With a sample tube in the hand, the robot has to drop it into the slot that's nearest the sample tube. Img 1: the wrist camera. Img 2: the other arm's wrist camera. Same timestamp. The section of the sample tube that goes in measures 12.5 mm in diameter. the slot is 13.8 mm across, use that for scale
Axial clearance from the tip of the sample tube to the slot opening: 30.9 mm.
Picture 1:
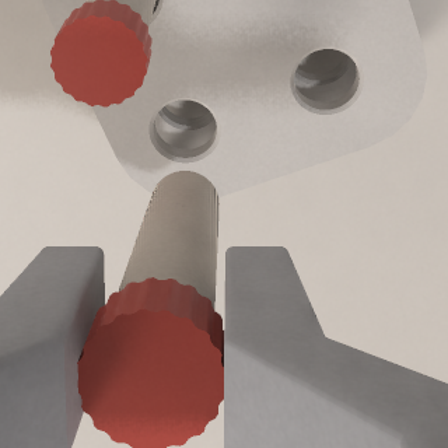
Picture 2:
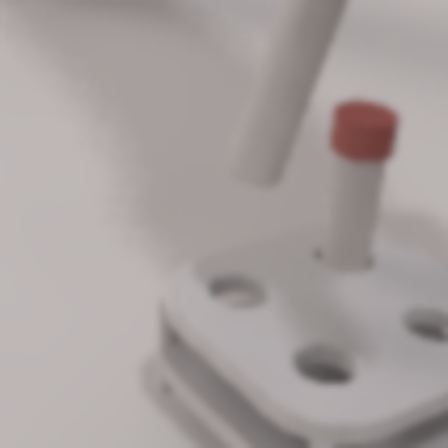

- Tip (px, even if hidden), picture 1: (185, 202)
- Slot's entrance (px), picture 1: (184, 130)
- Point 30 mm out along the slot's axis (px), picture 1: (177, 199)
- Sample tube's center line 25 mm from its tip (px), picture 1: (177, 245)
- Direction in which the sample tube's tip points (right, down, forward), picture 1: [0.00, -0.16, 0.99]
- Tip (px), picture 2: (251, 174)
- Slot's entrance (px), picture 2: (240, 290)
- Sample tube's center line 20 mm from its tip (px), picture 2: (282, 92)
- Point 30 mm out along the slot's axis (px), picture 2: (250, 175)
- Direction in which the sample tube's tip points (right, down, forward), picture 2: [-0.29, 0.80, 0.53]
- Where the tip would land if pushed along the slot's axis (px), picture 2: (240, 293)
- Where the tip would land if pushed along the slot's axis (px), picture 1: (191, 131)
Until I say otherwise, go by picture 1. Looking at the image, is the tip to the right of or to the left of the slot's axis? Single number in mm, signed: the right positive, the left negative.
1.5
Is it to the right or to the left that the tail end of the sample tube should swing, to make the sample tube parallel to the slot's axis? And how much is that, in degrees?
2° right
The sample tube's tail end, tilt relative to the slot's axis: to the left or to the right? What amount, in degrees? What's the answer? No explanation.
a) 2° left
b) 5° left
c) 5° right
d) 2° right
a
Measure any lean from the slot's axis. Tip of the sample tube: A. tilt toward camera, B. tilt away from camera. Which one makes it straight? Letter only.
A
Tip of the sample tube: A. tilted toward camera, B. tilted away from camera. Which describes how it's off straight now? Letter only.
B
